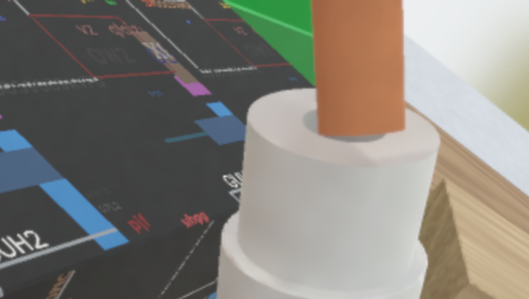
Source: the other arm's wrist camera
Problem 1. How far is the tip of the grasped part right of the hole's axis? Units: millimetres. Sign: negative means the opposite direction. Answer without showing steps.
1.5

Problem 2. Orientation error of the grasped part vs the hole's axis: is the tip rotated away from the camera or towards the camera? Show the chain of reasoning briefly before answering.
If it were straight, the grasped part would be seen about 69° from end-on
It's seen about 85° from end-on
Its rear end leans 85 - 69 = 16° away from the camera, so its tip points towards the camera
Final answer: towards

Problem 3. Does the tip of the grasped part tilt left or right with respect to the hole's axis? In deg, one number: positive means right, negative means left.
12

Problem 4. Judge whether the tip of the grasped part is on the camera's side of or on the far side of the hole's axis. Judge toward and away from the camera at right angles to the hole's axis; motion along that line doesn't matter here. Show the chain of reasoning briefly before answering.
Tip at (361, 131), hole at (344, 124)
Gap along the axis ≈ 3.9 mm
Pushed straight in, it lands at (353, 177)
Its miss has a component of 50.3 px towards the camera
Scale that way ≈ 4.67 px/mm
Offset = 50.3 / 4.67 = 10.8 mm
Final answer: camera's side
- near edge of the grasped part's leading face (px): (358, 135)
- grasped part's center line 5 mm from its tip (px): (359, 62)
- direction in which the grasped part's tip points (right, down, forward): [0.06, 0.94, 0.35]
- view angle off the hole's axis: 69 degrees
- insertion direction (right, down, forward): [-0.13, 0.79, 0.60]
